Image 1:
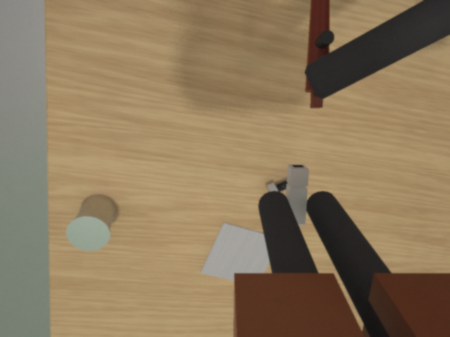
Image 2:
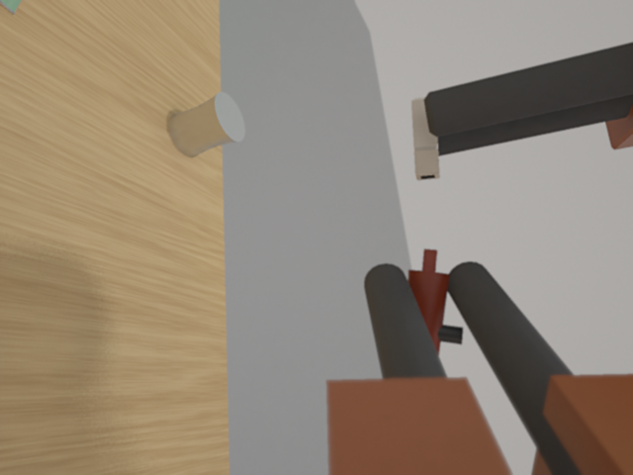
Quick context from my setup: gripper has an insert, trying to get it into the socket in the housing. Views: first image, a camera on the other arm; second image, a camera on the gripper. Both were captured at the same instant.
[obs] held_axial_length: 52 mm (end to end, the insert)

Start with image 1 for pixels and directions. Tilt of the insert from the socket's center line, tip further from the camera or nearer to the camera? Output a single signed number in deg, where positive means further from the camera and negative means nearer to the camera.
-8

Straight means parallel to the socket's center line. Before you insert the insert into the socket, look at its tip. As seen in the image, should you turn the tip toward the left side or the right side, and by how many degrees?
The left side, 2 degrees

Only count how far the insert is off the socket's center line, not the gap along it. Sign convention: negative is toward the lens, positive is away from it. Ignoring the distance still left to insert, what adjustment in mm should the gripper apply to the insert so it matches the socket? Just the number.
-1.6

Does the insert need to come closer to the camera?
Yes.

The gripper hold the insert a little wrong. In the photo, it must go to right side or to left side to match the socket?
Left side

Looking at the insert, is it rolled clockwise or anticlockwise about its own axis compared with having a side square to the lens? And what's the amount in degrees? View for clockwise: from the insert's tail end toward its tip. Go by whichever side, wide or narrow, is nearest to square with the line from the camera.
Unclear from this view: somewhere between 7° clockwise and 38° anticlockwise. A closer look or another angle would help.
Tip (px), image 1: (316, 107)
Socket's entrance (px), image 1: (298, 166)
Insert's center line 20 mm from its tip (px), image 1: (318, 52)
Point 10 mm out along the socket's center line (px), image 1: (299, 140)
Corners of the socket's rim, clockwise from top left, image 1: (291, 164), (301, 164), (304, 167), (294, 167)
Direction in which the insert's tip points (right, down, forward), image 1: [0.00, 0.99, 0.11]
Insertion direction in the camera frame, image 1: [0.00, 0.97, 0.25]
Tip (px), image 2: (430, 249)
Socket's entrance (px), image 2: (427, 177)
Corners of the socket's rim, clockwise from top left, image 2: (420, 176), (434, 174), (434, 178), (421, 179)
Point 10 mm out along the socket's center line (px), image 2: (429, 210)
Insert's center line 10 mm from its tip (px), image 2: (427, 285)
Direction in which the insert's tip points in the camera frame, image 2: [0.12, -0.99, 0.10]
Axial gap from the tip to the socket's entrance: 22.2 mm
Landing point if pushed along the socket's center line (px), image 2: (426, 172)
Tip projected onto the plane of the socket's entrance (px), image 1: (312, 165)
